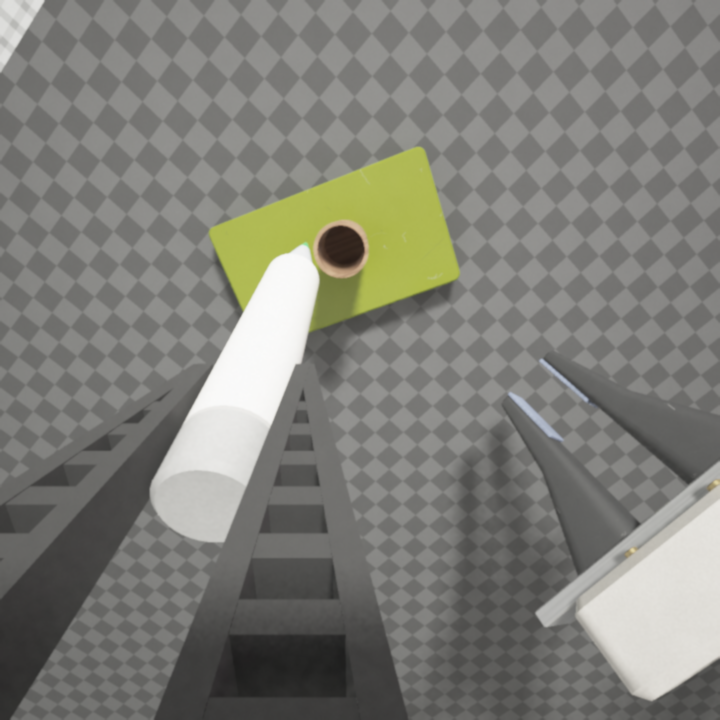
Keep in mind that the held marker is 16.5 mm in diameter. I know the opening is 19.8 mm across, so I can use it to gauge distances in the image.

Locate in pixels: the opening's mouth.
[341, 250]
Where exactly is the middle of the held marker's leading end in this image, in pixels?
[305, 244]
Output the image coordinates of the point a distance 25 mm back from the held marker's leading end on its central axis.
[298, 265]
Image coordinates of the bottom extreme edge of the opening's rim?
[341, 274]
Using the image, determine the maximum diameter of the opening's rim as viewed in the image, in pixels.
49
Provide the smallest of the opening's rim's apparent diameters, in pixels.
47
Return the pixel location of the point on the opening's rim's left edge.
[317, 250]
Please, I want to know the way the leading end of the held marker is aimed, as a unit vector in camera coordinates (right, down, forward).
[0.00, -0.51, 0.86]
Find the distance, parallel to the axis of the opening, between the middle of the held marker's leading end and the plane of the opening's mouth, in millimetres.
Unclear from nearly end-on: probably 1 to 21 mm. A side view would settle it.
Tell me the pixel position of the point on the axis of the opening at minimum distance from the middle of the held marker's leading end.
[340, 251]
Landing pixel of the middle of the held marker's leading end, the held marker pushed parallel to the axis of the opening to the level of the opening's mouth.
[308, 243]
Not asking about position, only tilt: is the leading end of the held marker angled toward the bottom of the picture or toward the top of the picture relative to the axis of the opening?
Up
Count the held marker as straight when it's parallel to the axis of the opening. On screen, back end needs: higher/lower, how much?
Higher, 12°
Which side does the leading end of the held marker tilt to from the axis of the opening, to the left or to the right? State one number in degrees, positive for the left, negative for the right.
0
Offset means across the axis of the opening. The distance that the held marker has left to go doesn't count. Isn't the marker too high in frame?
Yes
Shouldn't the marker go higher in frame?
No
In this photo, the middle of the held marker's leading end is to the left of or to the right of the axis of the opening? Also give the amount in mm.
13 mm left
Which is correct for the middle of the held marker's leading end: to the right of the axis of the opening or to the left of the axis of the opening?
Left
